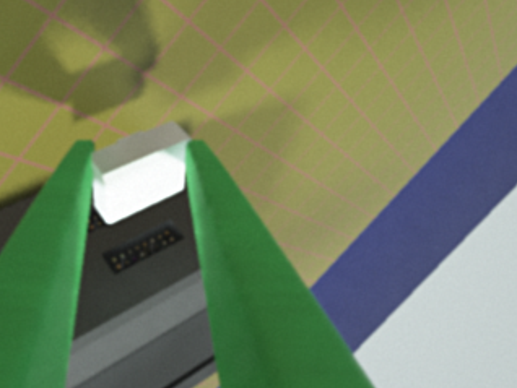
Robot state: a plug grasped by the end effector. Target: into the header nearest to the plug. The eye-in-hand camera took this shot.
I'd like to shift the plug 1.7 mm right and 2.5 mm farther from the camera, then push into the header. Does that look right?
Not yet. That move goes the wrong way. Shift the plug 1.7 mm right and 2.5 mm closer to the camera. Then slide it straight in.

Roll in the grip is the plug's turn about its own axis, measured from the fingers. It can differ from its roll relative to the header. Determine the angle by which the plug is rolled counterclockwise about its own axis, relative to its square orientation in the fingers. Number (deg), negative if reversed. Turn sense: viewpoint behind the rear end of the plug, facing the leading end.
31.6

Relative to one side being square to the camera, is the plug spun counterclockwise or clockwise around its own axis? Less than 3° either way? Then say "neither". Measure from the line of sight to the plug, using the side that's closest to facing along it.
Counterclockwise

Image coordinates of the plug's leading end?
[139, 196]

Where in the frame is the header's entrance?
[143, 246]

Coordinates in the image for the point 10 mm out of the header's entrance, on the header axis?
[144, 223]

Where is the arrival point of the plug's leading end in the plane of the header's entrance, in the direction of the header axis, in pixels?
[138, 238]

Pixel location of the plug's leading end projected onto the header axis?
[145, 204]
